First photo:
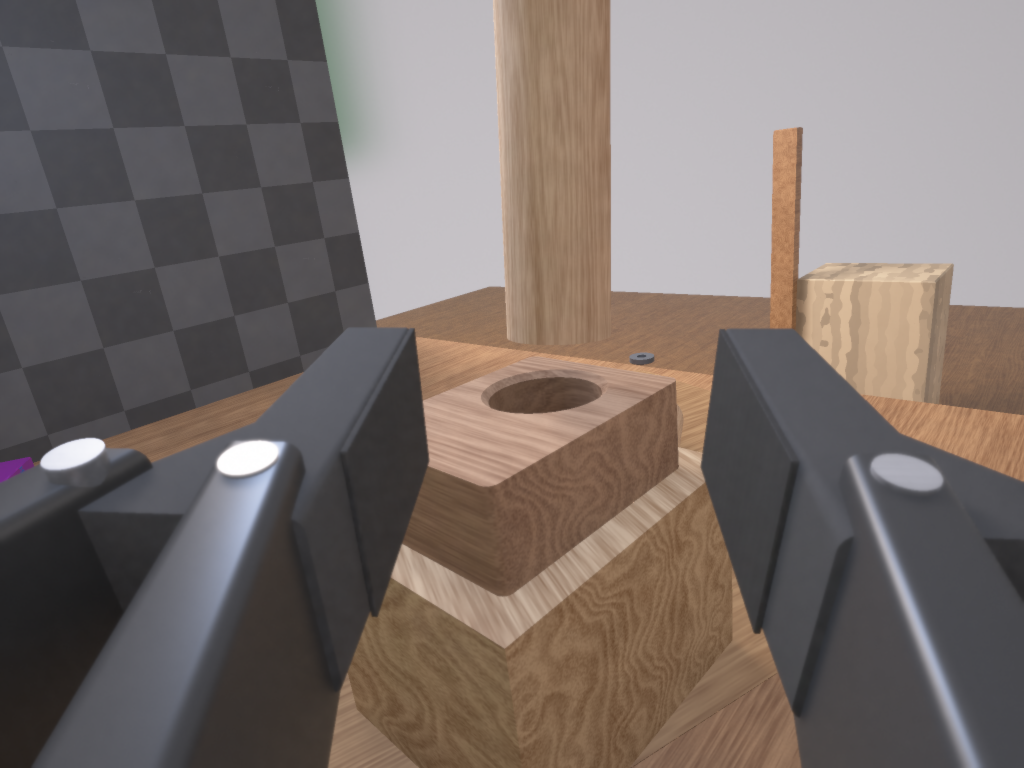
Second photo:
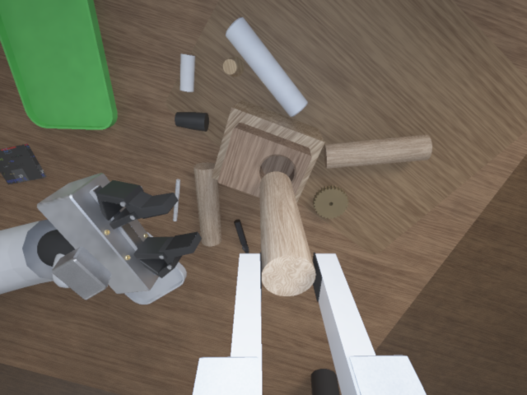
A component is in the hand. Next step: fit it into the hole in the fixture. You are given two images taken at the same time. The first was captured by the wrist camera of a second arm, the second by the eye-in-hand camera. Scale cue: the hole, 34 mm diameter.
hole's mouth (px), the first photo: x=544, y=389
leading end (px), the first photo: x=558, y=335
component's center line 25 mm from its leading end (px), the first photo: x=556, y=245
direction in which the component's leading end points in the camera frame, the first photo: [0.04, 0.97, 0.24]
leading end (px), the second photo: x=275, y=186
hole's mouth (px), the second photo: x=276, y=173
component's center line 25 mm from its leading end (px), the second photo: x=277, y=199
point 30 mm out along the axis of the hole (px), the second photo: x=275, y=185
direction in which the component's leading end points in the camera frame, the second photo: [-0.02, -0.46, 0.89]
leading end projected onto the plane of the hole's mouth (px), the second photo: x=276, y=179
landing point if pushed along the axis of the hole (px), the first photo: x=564, y=390
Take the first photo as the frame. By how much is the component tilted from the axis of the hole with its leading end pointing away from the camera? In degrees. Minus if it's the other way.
-5
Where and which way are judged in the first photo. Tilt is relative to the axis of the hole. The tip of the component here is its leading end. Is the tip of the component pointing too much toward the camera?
Yes
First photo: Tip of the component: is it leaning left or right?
Left.
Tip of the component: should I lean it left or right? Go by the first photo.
Right.
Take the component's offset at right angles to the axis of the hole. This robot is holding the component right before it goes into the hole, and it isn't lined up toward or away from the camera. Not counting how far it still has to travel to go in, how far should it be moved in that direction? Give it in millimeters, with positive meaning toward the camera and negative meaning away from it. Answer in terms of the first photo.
-3 mm
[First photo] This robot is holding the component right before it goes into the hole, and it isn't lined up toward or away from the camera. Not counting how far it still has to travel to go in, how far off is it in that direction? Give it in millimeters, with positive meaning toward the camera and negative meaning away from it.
+3 mm
